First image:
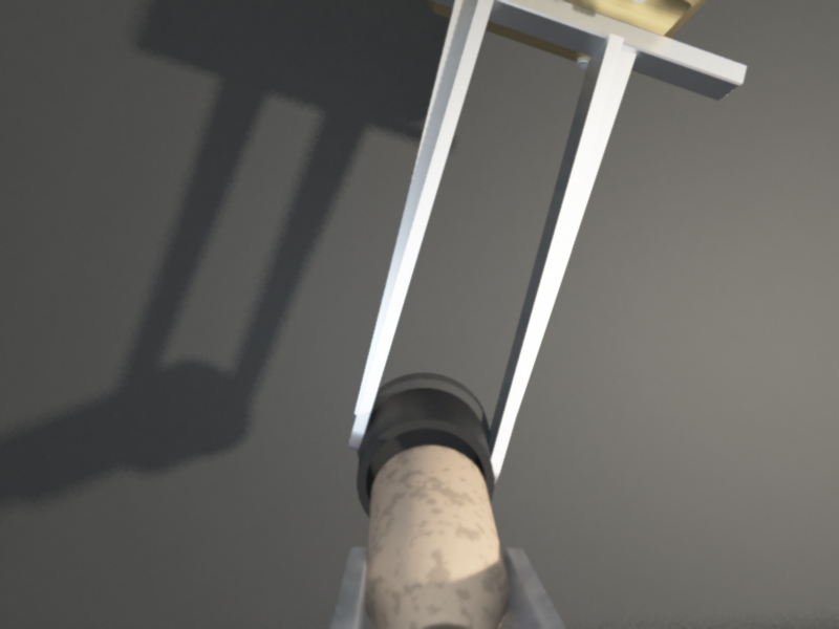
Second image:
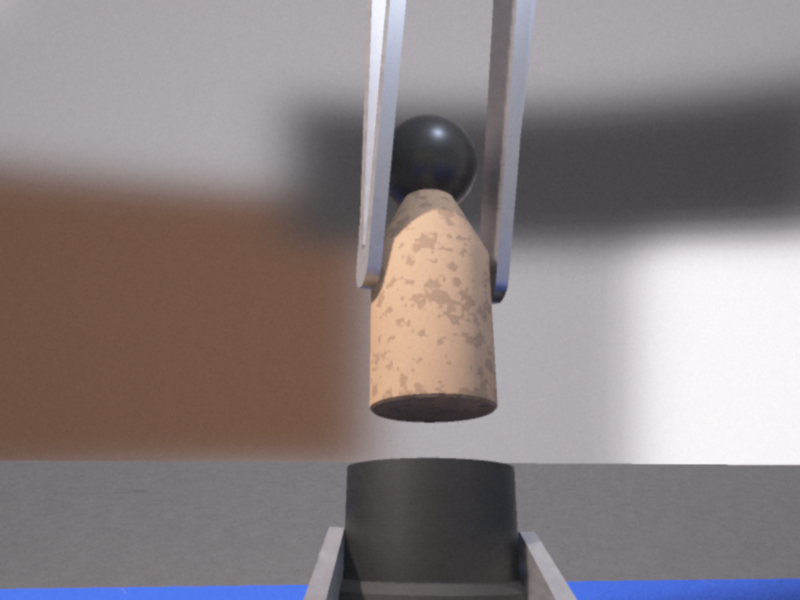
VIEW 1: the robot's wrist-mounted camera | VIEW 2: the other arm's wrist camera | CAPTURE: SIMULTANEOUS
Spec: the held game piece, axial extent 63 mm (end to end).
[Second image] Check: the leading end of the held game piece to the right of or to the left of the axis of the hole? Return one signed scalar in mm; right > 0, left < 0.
0.7
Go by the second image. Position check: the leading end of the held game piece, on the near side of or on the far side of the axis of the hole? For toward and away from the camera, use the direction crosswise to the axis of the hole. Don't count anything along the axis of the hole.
Near side
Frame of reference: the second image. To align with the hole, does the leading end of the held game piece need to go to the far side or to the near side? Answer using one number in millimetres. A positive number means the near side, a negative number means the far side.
-2.6
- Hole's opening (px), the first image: (425, 483)
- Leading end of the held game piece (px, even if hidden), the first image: (428, 496)
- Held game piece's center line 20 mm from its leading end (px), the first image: (434, 556)
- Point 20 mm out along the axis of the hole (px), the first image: (429, 535)
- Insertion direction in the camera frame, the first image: [-0.02, -0.27, 0.96]
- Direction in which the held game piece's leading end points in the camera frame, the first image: [-0.03, -0.28, 0.96]
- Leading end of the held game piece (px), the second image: (433, 410)
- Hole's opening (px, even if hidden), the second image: (430, 468)
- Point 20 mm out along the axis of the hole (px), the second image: (429, 363)
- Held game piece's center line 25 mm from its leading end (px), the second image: (430, 285)
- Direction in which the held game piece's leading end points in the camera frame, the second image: [0.00, 0.93, -0.37]
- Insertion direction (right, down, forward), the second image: [-0.01, 0.93, -0.36]
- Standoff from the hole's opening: 10.1 mm
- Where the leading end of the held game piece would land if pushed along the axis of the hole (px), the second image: (433, 467)
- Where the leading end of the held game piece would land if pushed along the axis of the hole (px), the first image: (427, 472)
